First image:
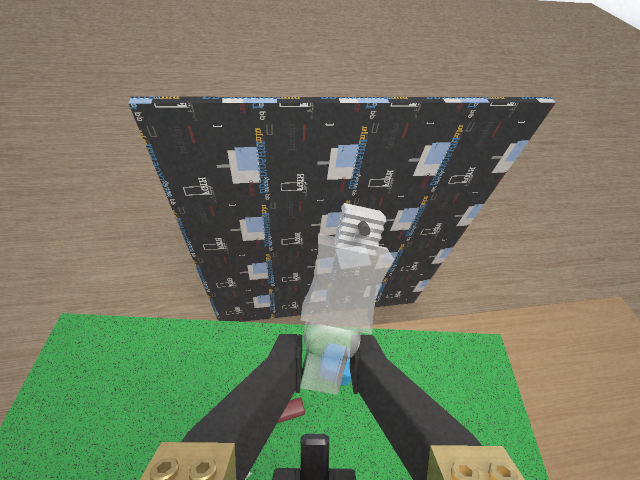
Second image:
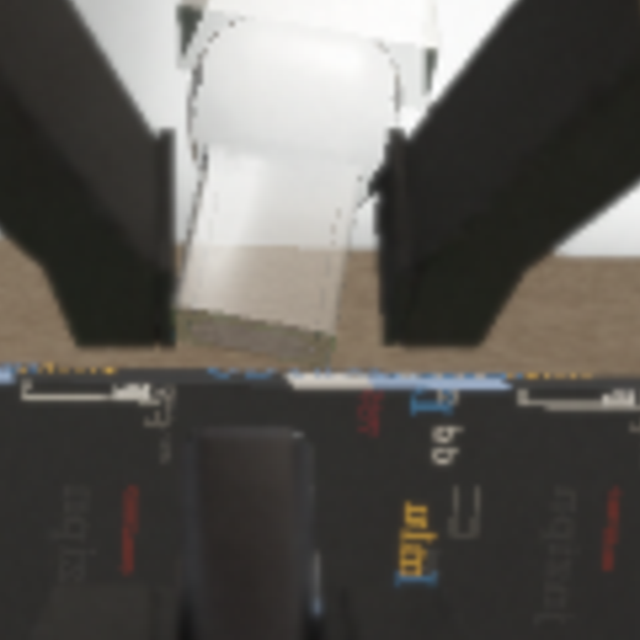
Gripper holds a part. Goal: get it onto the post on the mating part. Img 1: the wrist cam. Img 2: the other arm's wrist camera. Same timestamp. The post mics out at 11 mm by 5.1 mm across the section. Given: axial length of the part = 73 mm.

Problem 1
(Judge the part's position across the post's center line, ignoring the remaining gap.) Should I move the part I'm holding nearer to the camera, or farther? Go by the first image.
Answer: I should move it nearer.

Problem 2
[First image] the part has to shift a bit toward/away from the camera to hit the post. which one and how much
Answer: toward, 11.9 mm

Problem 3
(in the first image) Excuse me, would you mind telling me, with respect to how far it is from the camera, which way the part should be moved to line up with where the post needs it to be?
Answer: Nearer the camera

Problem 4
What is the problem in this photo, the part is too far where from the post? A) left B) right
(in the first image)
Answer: B

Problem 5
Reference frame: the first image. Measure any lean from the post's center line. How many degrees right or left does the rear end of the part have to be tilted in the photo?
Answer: 11° left.

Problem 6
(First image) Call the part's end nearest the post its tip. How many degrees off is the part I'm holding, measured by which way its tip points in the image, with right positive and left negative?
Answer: -11°

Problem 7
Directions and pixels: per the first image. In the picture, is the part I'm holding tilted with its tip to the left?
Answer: Yes

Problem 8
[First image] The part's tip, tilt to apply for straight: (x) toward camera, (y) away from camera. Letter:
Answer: x
